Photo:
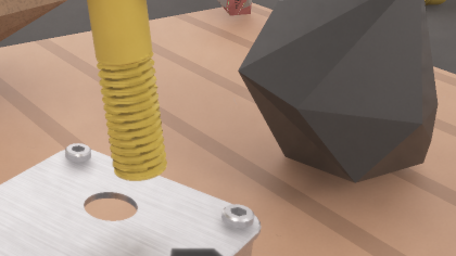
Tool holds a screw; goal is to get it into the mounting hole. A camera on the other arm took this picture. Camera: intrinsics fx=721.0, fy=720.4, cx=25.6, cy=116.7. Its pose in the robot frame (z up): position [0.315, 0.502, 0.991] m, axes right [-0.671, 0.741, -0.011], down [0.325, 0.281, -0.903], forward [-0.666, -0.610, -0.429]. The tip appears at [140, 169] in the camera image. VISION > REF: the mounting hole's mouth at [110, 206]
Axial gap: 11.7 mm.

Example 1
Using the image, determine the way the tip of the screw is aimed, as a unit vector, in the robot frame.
[-0.07, 0.16, -0.98]
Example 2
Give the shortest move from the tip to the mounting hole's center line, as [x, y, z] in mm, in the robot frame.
[1.1, -6.6, 0.0]
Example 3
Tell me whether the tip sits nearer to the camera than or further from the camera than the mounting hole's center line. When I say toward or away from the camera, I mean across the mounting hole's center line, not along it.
nearer
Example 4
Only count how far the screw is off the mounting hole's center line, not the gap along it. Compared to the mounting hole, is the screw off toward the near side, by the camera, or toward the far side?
Toward the near side, 3 mm.
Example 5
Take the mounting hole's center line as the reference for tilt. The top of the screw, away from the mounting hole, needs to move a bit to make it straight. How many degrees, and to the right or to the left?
10.3° to the right
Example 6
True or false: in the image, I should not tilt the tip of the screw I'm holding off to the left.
False
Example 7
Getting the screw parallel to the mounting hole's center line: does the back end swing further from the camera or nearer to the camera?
nearer
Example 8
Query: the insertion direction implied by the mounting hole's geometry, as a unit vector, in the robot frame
[0.00, 0.00, -1.00]
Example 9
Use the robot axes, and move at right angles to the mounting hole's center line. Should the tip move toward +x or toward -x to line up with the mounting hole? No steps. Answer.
+x
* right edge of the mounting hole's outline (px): [137, 208]
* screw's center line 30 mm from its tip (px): [122, 39]
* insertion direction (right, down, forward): [0.01, 0.90, 0.43]
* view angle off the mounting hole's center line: 57.7°
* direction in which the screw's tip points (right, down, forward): [0.18, 0.91, 0.37]
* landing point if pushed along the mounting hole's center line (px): [137, 214]
